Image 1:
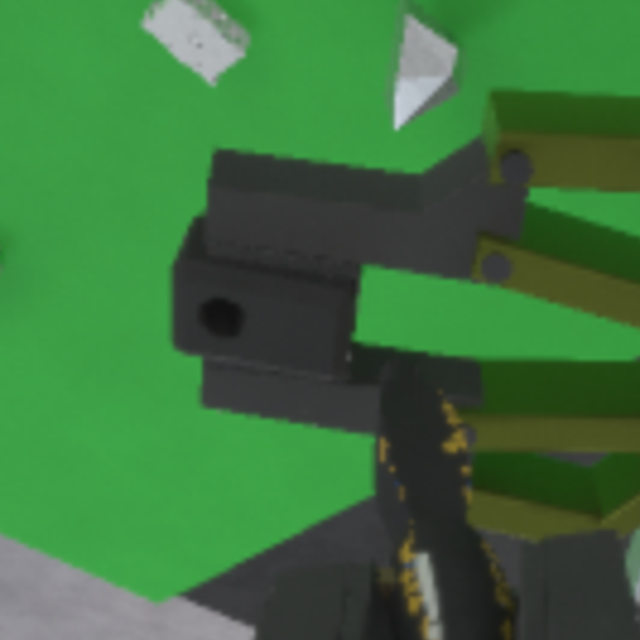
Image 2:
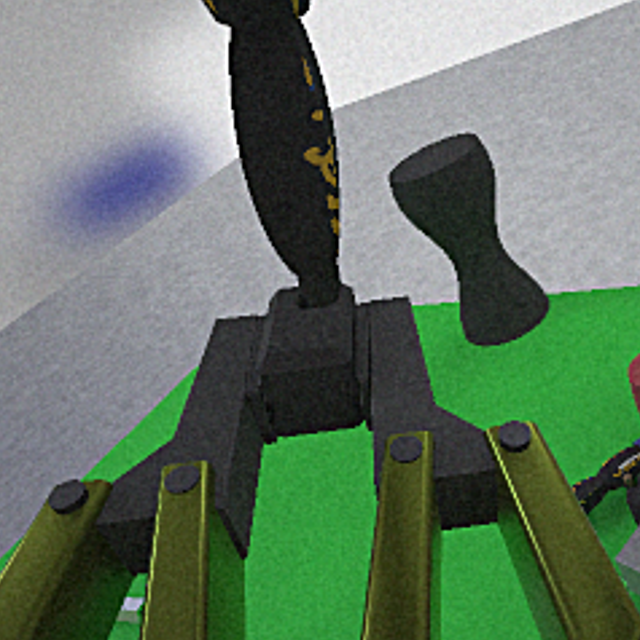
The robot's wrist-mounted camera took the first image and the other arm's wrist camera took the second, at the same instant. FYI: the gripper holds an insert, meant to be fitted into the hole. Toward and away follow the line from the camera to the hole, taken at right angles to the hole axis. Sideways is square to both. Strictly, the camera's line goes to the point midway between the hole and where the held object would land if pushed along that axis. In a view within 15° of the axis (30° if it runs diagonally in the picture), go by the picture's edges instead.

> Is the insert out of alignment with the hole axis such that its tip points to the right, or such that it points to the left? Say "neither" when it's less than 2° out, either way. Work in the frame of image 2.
neither
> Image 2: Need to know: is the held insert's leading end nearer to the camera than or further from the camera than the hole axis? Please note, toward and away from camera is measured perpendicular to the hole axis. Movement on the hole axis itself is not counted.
nearer
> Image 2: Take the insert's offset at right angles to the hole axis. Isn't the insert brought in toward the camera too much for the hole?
Yes
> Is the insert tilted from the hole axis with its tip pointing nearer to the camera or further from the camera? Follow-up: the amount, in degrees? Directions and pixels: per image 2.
10° further
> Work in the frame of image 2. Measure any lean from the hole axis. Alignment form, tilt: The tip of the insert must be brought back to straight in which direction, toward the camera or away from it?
The tip must be brought back 10° toward the camera.
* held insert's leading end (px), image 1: [398, 371]
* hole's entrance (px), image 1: [222, 318]
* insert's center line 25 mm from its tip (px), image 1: [423, 483]
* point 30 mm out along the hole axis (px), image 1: [179, 442]
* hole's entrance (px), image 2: [311, 298]
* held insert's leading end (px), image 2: [323, 297]
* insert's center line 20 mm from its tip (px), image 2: [294, 165]
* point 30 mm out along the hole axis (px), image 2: [272, 131]
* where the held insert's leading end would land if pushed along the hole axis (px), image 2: [341, 381]
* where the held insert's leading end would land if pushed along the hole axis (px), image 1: [404, 316]
